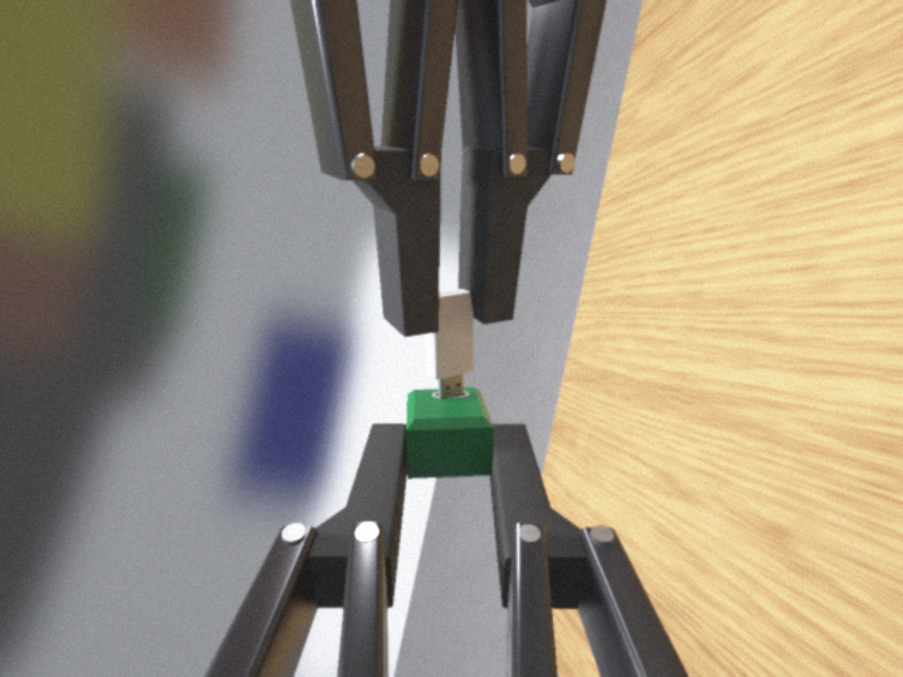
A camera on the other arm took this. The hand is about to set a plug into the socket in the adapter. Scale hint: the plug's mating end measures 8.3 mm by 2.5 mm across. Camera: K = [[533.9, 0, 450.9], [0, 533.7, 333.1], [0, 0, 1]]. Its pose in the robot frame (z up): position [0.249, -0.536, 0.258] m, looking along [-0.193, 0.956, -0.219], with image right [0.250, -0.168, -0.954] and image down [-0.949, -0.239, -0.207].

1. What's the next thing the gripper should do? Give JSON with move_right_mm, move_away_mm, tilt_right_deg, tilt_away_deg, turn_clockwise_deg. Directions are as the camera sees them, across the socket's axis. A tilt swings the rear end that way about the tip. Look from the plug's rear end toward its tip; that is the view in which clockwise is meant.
{"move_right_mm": -0.1, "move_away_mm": 1.5, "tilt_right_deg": 0, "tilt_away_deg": 3, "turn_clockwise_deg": 28}
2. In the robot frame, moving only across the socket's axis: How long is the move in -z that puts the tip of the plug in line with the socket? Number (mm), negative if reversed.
0
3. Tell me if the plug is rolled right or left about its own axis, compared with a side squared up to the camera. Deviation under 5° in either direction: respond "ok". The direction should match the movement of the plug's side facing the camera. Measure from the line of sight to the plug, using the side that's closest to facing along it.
right
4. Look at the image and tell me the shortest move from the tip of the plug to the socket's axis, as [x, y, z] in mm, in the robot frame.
[0.0, 1.5, -0.2]
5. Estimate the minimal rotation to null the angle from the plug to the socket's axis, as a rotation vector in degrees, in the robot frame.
[-1, 1, 3]
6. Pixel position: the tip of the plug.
[451, 395]
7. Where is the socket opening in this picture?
[450, 394]
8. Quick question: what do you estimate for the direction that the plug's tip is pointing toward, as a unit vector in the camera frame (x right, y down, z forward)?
[0.02, 0.95, 0.30]
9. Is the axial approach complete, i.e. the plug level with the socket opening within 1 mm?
yes
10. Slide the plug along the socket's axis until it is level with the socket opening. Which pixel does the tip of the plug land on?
[451, 396]
